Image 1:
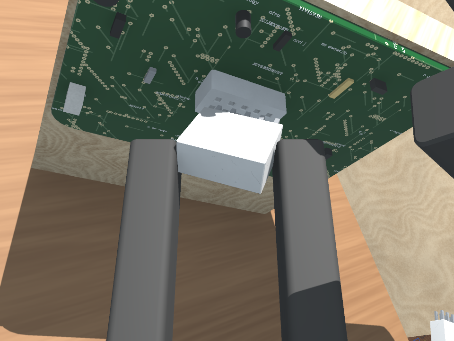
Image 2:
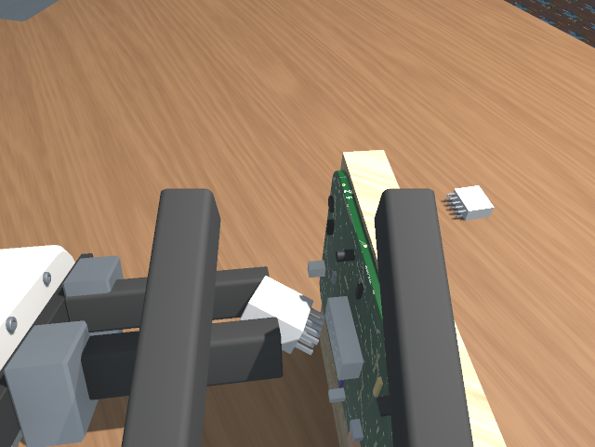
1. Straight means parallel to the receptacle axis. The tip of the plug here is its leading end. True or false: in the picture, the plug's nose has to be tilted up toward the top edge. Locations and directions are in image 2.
True

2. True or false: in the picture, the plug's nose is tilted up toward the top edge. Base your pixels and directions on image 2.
False

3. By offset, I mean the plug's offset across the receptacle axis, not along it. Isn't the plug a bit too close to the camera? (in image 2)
Yes

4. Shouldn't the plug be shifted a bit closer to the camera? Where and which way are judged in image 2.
No

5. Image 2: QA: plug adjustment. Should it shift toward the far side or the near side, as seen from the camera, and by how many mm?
Far side, 4.0 mm

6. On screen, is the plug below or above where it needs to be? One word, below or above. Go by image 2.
above

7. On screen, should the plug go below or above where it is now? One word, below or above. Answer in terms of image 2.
below

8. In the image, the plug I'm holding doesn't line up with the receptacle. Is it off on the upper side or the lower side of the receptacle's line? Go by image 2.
upper
